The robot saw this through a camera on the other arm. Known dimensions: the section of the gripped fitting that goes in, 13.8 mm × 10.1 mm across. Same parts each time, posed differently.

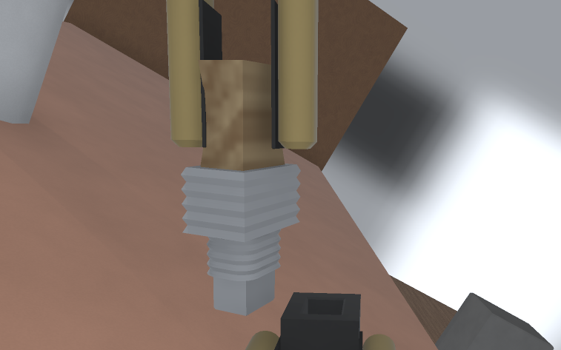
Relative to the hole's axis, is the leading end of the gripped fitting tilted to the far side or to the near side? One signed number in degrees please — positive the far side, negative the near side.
+3

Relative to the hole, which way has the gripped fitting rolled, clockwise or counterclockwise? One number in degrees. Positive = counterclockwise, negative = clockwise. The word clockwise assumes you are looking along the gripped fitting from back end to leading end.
-21

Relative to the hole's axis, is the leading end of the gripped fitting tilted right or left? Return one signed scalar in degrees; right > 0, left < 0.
-1
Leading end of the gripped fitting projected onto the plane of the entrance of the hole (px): (245, 306)

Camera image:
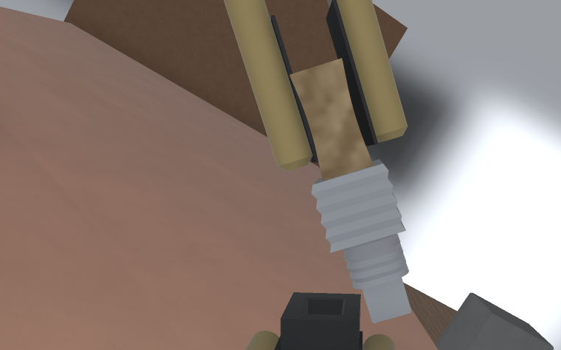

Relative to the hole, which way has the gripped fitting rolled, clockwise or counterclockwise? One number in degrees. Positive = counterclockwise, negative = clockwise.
+1

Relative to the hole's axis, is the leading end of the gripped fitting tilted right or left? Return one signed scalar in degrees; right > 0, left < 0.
+18
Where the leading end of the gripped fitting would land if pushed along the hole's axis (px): (390, 315)

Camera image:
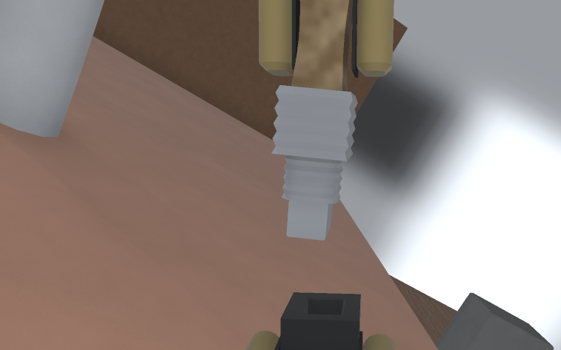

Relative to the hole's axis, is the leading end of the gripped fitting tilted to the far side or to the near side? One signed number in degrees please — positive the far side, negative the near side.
+3

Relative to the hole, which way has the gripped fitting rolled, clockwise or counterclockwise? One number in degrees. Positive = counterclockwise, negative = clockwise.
-1

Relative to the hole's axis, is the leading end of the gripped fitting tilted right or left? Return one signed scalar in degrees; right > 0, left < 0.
-4
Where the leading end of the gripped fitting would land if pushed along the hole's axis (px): (308, 304)

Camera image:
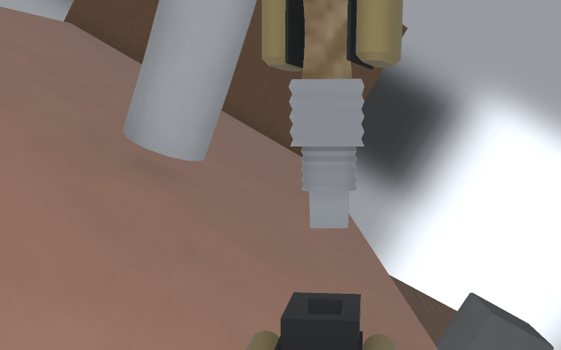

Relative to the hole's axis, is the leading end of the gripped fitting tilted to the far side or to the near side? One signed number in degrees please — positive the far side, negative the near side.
+1

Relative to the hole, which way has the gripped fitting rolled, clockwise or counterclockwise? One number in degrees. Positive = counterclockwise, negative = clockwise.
+2

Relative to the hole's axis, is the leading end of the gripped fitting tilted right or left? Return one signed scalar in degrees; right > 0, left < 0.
+1
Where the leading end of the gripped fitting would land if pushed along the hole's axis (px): (329, 301)
